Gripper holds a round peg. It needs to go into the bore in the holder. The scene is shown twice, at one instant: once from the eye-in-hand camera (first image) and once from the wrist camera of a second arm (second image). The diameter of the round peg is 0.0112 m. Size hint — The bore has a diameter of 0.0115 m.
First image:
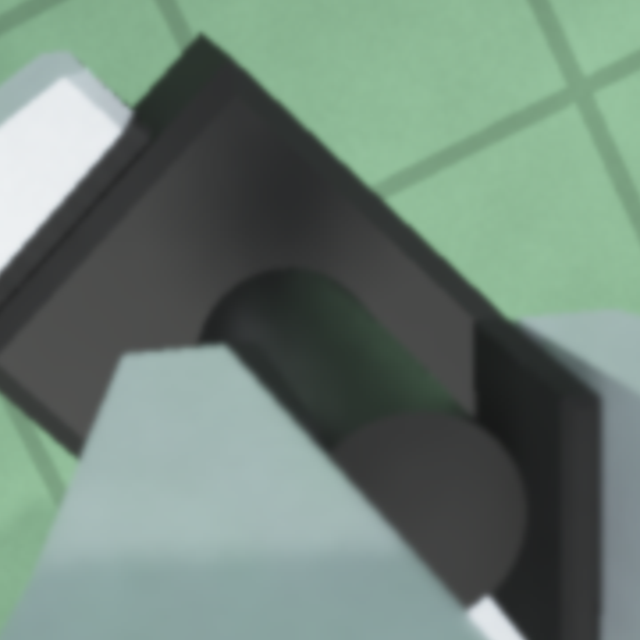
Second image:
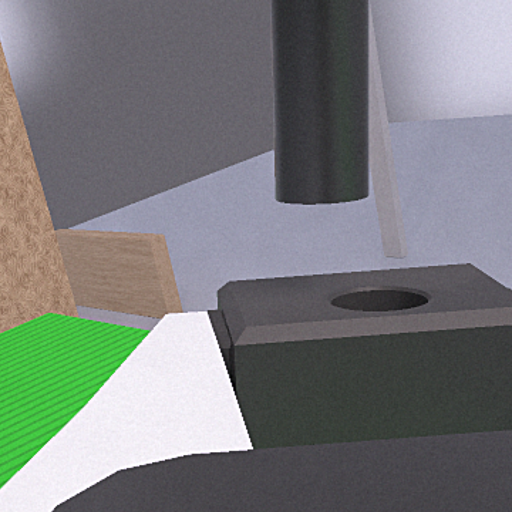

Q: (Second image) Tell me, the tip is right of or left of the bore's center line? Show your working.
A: Tip at (321, 197), bore at (379, 298)
Gap along the axis ≈ 11.7 mm
Pushed straight in, it lands at (323, 291)
Its miss has a component of 55.5 px left
Scale that way ≈ 8.26 px/mm
Offset = 55.5 / 8.26 = 6.7 mm
=> left
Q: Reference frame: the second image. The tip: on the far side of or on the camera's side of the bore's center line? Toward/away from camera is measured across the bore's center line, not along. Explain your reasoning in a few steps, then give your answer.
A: The second image: tip at (321, 197), bore at (379, 298)
The first image: tip at (285, 356), bore at (260, 431)
Let g be the gap along the axis, d the offset away from the second image's camera, and s the offset to the right in the second image
s ≈ -6.7 mm
In the second image it looks 12.3 mm out along the axis: 0.97 g + 0.25 d + 0.01 s = 12.3
In the first image it looks 3.7 mm across the axis (right is positive): 1.0 d + 0.08 s = 3.7
Solving: g = 11.7 mm, d = 4.2 mm
=> far side
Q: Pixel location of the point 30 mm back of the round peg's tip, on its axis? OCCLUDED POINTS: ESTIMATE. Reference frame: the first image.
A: (389, 491)
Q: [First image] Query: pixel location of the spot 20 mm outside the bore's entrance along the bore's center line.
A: (313, 517)
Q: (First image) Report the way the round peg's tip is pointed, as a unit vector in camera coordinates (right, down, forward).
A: [-0.05, -0.34, 0.94]
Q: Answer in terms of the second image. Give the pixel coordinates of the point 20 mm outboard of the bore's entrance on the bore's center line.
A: (379, 126)
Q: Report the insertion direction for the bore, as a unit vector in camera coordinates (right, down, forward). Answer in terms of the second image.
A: [0.07, 0.94, 0.35]
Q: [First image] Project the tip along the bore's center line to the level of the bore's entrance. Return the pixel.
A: (255, 316)
